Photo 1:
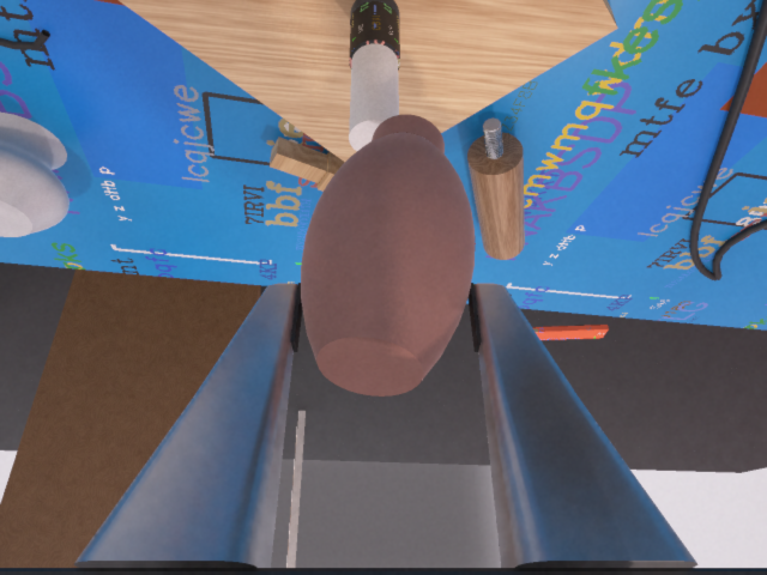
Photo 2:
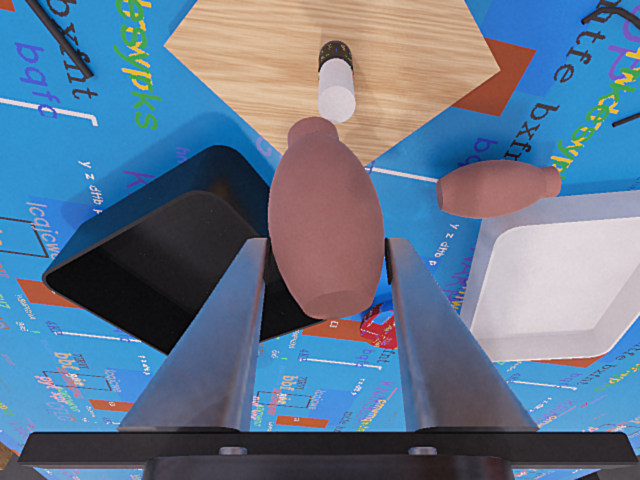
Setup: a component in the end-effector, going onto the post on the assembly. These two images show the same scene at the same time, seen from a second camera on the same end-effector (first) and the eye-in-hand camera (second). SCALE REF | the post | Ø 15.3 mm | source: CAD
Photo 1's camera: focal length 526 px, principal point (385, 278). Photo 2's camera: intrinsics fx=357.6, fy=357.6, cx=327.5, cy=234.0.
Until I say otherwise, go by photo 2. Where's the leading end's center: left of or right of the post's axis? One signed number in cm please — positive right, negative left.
-0.91
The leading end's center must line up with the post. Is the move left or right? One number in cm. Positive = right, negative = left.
0.91
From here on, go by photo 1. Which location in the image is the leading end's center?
(407, 146)
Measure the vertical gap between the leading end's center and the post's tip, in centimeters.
1.10 cm
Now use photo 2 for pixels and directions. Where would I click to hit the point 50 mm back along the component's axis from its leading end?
(328, 242)
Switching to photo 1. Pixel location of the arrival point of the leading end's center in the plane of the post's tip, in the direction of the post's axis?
(406, 117)
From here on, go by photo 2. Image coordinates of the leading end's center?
(312, 137)
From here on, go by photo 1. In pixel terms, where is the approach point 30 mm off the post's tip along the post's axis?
(373, 221)
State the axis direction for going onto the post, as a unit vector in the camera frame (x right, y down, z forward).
[-0.01, -0.87, 0.49]
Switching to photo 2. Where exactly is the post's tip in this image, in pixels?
(336, 105)
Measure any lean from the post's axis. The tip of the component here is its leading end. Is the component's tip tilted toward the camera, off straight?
Yes.
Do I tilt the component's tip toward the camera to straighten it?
No.
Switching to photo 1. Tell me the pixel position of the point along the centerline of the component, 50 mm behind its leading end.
(384, 281)
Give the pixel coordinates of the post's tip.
(374, 139)
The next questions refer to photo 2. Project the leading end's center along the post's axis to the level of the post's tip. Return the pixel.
(313, 124)
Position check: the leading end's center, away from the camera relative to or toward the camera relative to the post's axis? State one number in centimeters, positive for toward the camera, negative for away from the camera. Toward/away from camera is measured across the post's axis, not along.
-0.87
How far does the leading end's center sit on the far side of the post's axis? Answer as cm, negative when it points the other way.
0.87
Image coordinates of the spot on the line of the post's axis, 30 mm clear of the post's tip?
(337, 141)
